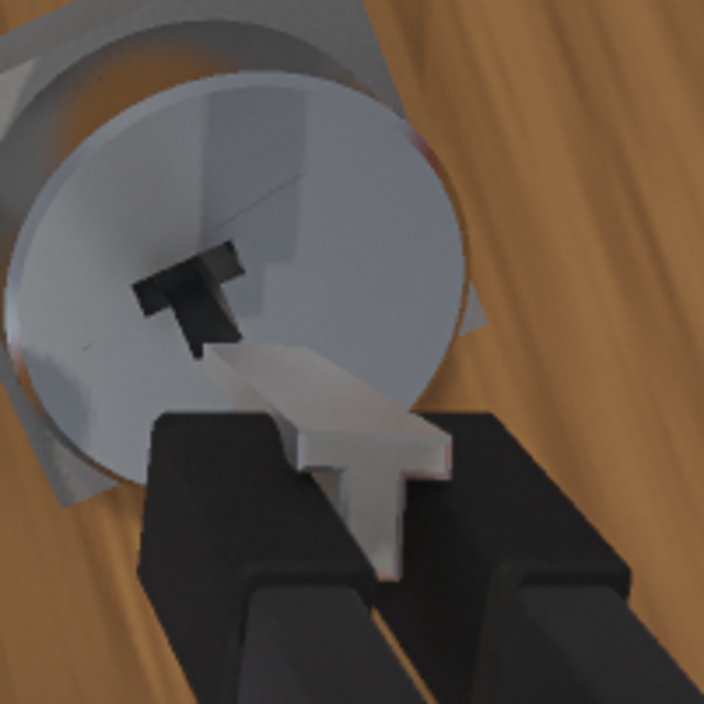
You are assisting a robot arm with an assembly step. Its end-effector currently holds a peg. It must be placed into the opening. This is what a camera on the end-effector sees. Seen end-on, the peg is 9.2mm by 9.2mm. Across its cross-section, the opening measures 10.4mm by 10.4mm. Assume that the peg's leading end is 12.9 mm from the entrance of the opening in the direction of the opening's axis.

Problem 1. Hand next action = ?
Tilt the peg's tail end 11° right and 18° down in the image, pivoting on its tip. Twist it 27° counterclockwise, as seen from its tail end. Shift the peg 1.9 mm left and 3.4 mm up in the image. Then guide it straight in.
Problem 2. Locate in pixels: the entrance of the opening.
(200, 306)
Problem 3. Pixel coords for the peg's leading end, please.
(251, 393)
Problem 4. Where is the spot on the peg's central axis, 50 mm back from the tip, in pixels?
(324, 461)
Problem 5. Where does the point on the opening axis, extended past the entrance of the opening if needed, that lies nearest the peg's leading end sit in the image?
(235, 359)
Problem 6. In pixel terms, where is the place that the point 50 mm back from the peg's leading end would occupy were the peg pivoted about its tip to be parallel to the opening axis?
(441, 676)
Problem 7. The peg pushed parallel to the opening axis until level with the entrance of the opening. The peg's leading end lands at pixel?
(215, 339)
